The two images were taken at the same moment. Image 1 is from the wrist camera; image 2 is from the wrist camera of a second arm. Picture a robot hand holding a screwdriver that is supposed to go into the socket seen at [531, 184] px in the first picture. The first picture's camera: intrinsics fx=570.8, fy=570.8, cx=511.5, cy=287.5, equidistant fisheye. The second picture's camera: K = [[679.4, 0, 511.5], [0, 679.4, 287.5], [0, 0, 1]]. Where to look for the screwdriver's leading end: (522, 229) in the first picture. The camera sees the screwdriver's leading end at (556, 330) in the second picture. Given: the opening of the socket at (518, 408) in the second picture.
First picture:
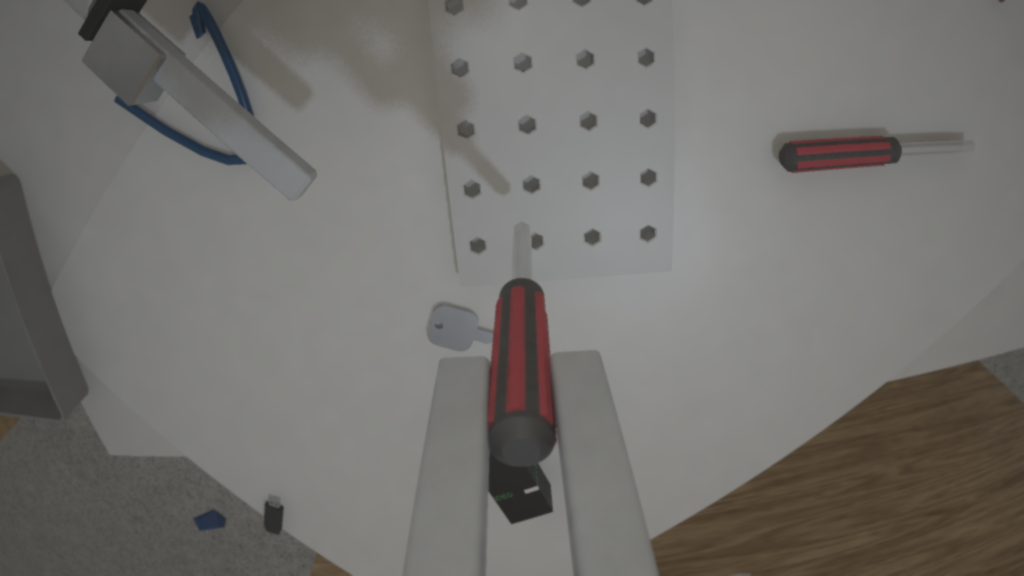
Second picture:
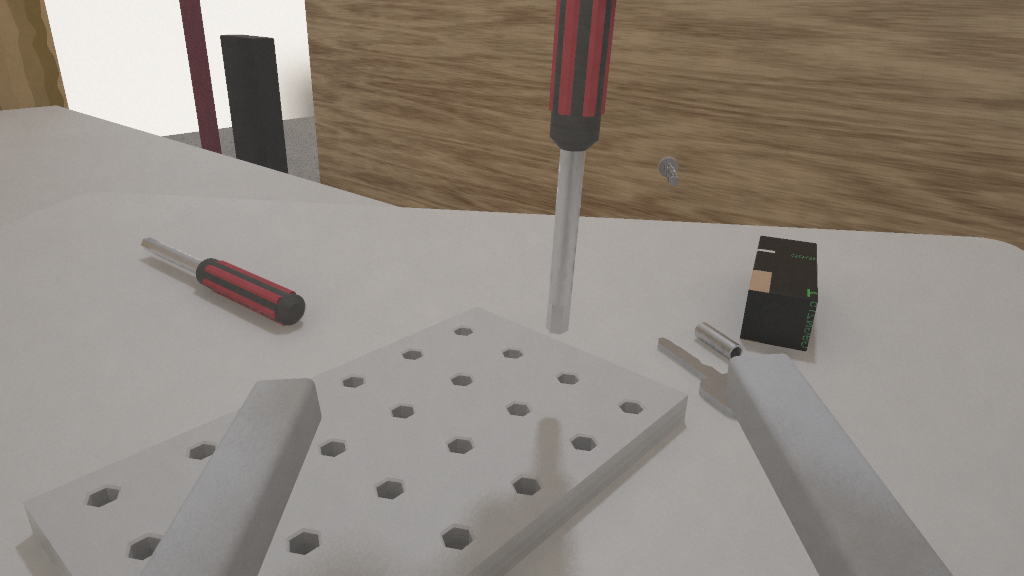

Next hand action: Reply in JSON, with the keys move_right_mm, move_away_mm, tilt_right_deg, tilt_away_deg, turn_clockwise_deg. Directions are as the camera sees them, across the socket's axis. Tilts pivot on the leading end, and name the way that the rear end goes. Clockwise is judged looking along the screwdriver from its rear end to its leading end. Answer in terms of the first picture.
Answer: {"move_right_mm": 6.1, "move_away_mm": -10.1, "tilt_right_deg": 2, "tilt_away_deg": 0, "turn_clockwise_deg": -1}
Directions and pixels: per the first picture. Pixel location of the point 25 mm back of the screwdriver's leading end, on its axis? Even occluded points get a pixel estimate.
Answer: (521, 253)
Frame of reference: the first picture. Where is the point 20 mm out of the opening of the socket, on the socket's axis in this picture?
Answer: (533, 198)
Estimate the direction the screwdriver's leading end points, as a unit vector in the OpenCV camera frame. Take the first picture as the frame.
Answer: [0.02, -0.44, 0.90]
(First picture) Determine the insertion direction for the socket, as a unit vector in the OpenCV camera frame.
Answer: [-0.01, -0.43, 0.90]
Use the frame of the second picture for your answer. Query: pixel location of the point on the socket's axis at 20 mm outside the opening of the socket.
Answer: (520, 353)
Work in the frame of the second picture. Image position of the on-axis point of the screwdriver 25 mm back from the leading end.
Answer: (563, 254)
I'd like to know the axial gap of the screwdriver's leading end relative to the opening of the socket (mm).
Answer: 26.1
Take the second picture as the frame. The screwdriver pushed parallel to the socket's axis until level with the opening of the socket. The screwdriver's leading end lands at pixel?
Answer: (552, 402)
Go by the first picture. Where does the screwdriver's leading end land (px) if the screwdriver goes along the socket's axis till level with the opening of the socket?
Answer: (520, 208)
